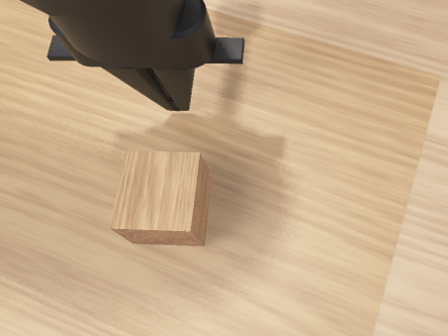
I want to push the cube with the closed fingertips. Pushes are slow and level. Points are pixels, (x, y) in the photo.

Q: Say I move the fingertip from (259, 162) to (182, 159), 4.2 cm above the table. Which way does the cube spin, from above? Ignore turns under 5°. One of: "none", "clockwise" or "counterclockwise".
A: counterclockwise
